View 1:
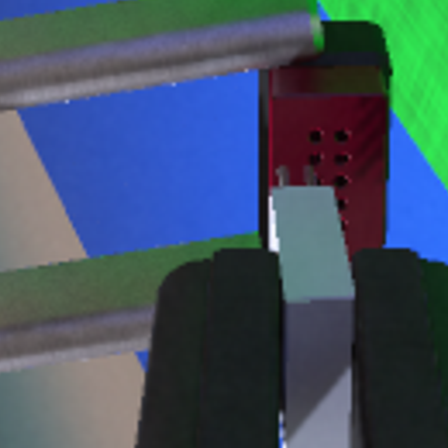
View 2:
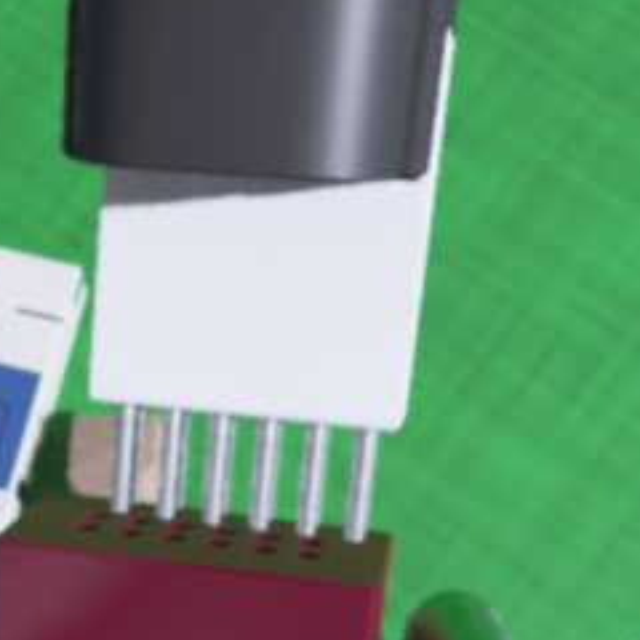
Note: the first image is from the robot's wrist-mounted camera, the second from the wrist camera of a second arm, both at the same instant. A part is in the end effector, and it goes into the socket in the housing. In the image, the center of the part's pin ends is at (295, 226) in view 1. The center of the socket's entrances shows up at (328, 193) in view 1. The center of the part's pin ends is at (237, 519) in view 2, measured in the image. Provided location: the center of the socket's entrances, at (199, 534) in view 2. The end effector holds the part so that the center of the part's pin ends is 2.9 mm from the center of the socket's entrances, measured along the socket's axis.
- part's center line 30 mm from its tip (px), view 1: (315, 357)
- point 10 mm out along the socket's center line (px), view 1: (332, 230)
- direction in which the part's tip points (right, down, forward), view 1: [-0.06, -0.38, 0.92]
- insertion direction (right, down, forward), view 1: [-0.02, -0.38, 0.92]
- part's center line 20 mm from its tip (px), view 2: (264, 244)
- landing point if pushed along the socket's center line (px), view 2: (234, 555)
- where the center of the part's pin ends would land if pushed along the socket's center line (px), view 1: (294, 216)
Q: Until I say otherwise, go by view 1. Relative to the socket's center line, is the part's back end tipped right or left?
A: right
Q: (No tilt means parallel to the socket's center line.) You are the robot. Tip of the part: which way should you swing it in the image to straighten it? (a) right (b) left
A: a
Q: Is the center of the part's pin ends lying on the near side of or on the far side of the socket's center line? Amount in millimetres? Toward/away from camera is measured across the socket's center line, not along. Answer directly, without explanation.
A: far side, 3.2 mm
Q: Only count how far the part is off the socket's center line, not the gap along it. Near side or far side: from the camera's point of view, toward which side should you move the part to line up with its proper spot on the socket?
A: Near side
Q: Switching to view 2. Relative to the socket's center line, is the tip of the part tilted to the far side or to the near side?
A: near side
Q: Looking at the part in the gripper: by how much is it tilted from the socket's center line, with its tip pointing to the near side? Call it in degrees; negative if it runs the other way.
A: 3
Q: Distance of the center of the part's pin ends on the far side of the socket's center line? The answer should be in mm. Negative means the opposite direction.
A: -5.1
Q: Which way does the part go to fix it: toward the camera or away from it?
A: Away from the camera, 5.1 mm.
